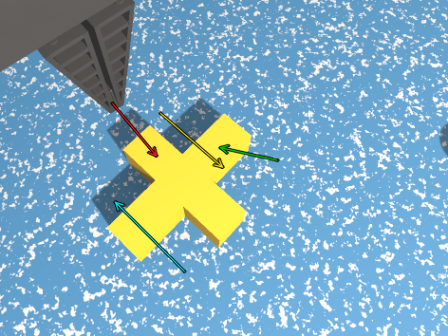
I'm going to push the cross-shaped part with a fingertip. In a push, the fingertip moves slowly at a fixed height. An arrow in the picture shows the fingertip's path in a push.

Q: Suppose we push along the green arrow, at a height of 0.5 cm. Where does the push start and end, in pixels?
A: From [277, 160] to [220, 147]

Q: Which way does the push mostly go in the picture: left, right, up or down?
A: left

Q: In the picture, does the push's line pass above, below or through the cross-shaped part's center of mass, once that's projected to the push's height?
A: Above it

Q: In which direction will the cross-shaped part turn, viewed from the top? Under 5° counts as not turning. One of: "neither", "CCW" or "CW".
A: CCW
